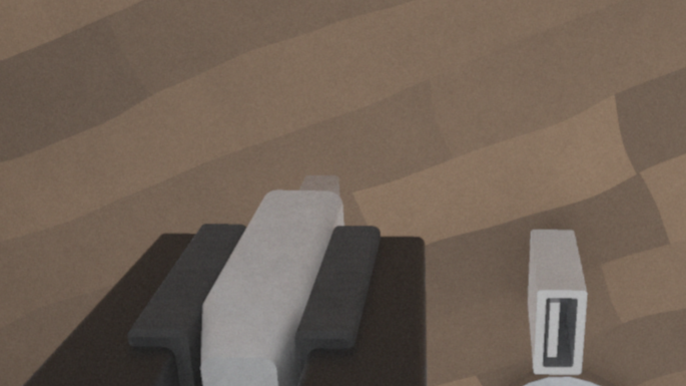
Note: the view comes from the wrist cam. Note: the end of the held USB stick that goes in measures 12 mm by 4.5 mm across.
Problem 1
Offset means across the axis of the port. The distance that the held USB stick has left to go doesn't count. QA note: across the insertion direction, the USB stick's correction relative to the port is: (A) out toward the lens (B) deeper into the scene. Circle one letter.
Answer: B
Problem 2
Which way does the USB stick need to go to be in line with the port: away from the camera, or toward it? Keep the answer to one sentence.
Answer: It needs to go away from the camera.
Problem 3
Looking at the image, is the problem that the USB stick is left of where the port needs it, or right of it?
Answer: It's left of it.
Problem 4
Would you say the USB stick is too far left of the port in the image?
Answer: Yes
